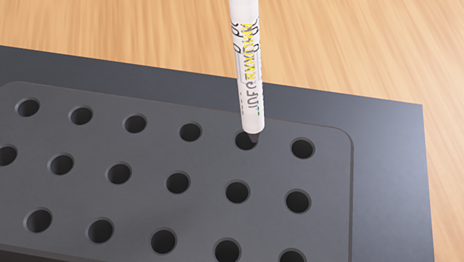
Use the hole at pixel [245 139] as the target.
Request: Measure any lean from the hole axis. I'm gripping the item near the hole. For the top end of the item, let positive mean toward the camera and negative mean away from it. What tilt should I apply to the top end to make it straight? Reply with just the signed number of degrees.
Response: 8

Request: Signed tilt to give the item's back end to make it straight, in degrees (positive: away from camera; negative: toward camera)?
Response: -8°

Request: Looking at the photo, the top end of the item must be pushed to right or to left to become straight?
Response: right

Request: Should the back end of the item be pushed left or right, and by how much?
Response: Right, 7°

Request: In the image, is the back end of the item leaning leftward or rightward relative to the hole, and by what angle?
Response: Leftward, 7°

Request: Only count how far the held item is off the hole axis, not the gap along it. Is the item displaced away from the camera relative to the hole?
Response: No

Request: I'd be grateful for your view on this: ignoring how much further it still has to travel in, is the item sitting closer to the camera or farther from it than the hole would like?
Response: closer

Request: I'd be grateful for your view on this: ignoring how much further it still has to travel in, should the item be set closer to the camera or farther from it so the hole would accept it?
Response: farther

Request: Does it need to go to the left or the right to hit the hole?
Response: left

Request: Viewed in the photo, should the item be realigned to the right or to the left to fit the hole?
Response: Left

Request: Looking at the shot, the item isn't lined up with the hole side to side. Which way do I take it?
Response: Left
